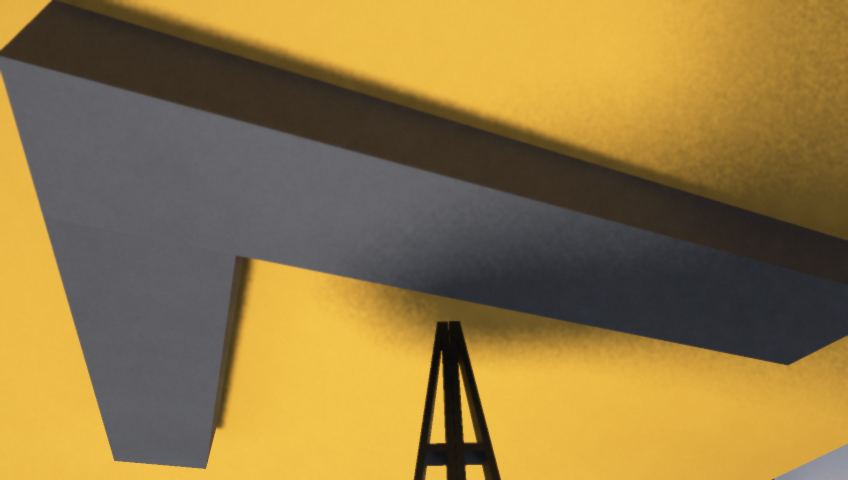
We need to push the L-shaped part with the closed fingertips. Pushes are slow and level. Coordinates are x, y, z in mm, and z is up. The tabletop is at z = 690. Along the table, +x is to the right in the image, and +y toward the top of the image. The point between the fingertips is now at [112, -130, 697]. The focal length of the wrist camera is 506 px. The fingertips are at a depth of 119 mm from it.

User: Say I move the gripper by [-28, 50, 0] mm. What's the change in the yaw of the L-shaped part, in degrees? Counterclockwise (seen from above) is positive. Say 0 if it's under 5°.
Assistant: 13

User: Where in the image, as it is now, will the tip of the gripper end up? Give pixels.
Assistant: [281, 167]
